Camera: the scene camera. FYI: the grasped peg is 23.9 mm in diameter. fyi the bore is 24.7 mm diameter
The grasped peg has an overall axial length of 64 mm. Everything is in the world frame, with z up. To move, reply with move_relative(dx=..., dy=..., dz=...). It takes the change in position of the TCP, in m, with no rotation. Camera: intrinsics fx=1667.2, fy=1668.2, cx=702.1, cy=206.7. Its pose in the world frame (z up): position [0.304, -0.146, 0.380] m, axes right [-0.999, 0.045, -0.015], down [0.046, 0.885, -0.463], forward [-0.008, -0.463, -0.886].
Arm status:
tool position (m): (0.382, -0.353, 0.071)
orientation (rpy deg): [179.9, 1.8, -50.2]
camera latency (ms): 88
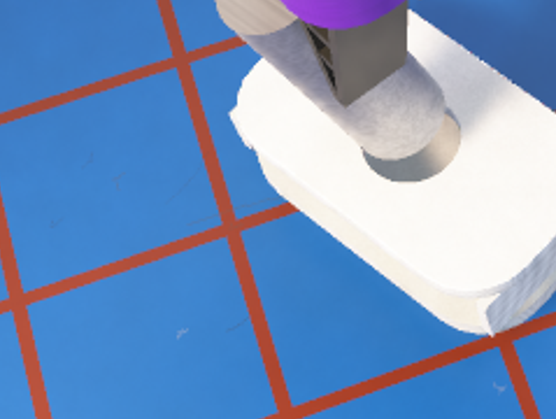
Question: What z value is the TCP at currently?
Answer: 0.071 m

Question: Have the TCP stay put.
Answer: move_relative(dx=0.000, dy=0.000, dz=0.000)
